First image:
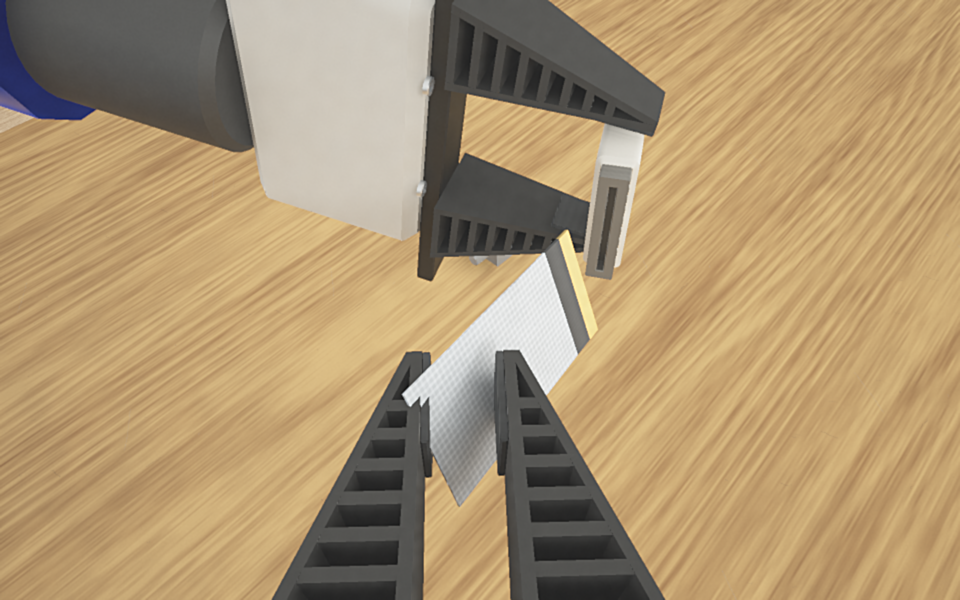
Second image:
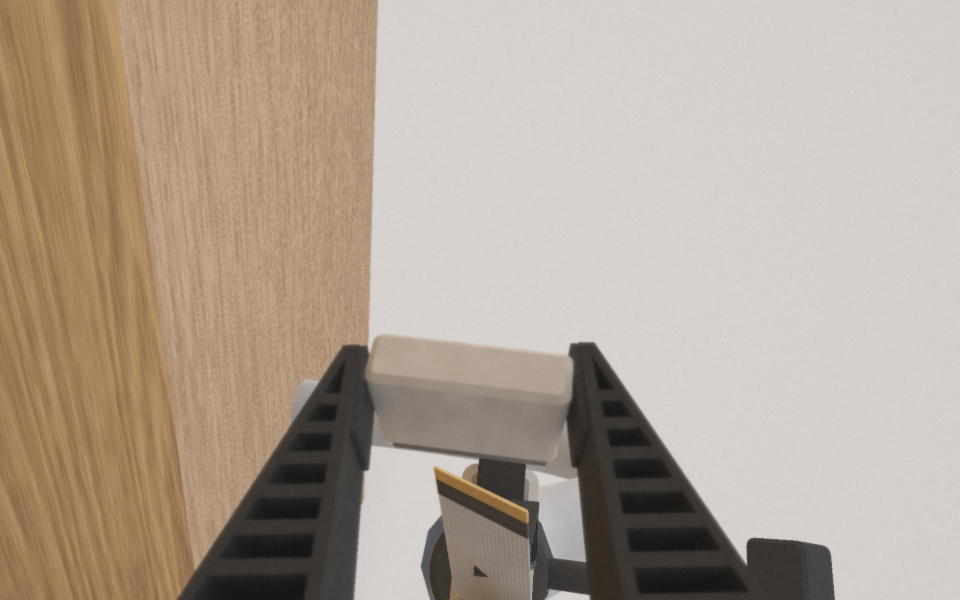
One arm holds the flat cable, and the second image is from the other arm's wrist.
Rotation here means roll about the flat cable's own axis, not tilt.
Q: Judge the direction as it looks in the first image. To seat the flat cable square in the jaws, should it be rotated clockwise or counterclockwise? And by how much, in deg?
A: 23.8 deg clockwise
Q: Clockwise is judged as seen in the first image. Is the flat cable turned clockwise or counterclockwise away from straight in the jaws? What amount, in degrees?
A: 23.8 deg counterclockwise
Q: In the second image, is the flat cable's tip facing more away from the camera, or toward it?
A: toward
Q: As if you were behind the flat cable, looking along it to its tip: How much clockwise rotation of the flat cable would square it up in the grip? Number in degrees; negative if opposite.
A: 23.8
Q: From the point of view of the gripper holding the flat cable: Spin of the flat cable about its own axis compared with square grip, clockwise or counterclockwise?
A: counterclockwise
